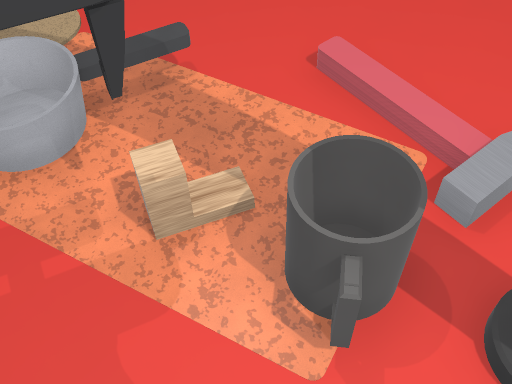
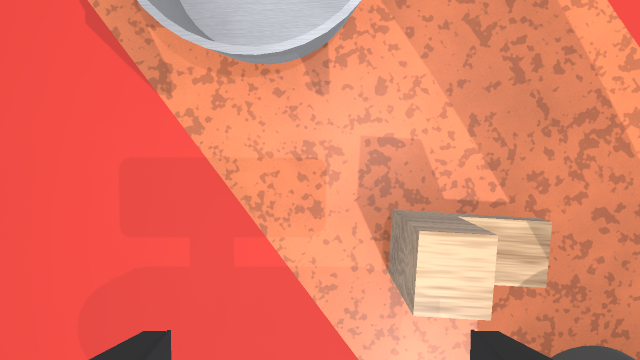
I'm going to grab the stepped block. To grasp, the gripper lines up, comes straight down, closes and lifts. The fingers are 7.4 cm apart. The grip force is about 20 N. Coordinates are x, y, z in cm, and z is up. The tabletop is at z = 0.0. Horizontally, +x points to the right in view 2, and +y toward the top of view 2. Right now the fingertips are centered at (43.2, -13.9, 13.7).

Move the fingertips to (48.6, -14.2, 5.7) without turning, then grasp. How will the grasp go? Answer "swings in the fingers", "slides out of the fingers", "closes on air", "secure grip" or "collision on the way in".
secure grip

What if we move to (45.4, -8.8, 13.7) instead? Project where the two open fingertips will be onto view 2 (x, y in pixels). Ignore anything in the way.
(256, 148) and (563, 148)

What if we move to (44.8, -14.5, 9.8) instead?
(258, 318) and (478, 318)
